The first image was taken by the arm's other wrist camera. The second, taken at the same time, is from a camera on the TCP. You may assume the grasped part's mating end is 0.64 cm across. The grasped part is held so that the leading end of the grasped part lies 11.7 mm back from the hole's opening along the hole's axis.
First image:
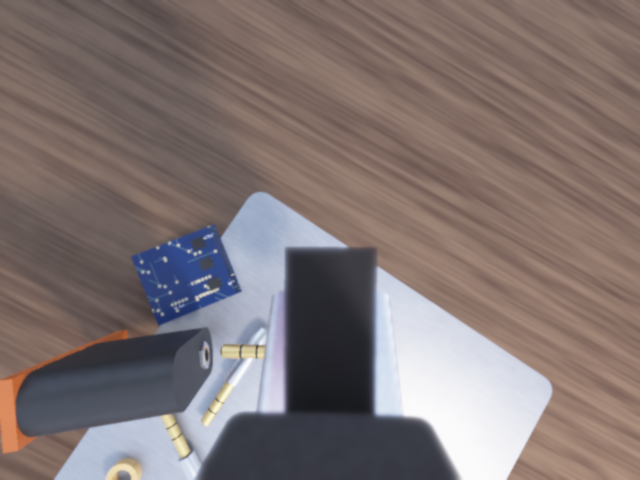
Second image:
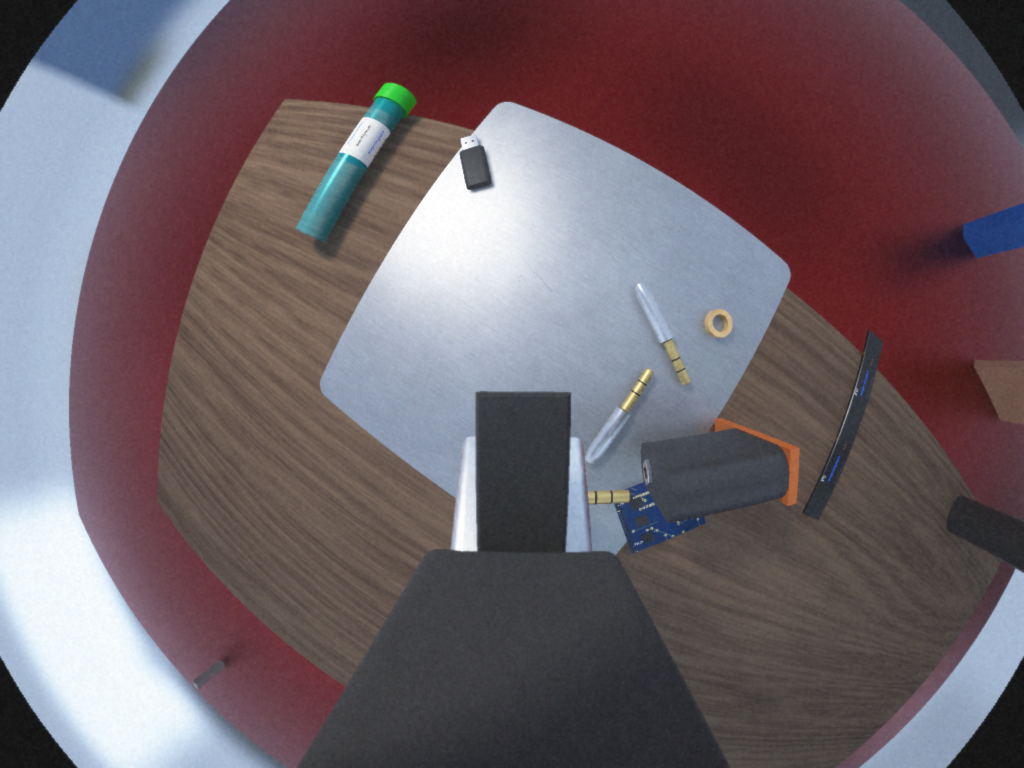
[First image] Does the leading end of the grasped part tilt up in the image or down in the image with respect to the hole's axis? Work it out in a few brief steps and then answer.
Leading end at [221, 350]
10 mm back along its center line: [243, 351]
If it were straight, that would be at [243, 347]
The difference has a component of 3.5 px down in the image
At about 2.2 px/mm, that's 3.5 / 2.2 = 1.6 mm
Its tail end leans asin(1.6 / 10) = 9° that way, so its leading end points up in the image
Answer: up
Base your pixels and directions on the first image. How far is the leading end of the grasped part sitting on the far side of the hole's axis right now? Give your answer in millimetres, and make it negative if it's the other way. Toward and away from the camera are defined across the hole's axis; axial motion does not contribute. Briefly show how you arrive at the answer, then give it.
The first image: leading end at [221, 350], hole at [206, 354]
The second image: leading end at [629, 496], hole at [645, 472]
Let g be the gap along the axis, d the offset away from the first image's camera, and s the offset downward in the first image
s ≈ -0.6 mm
In the first image it looks 6.9 mm out along the axis: 0.97 g + 0.24 d = 6.9
In the second image it looks 10.1 mm across the axis (down is positive): -0.52 d - 0.85 s = 10.1
Solving: g = 11.7 mm, d = -18.4 mm
Answer: -18.4
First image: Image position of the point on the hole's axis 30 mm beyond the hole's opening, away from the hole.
[264, 345]
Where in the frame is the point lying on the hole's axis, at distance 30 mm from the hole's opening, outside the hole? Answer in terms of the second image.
[589, 480]
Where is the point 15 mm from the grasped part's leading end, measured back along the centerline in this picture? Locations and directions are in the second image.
[599, 497]
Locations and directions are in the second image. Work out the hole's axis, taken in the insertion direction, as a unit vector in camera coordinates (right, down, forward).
[0.98, -0.12, -0.16]
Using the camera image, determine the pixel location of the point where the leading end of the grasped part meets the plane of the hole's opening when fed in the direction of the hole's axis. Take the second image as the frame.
[653, 492]
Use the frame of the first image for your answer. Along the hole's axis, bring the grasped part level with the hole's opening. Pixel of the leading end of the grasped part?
[196, 354]
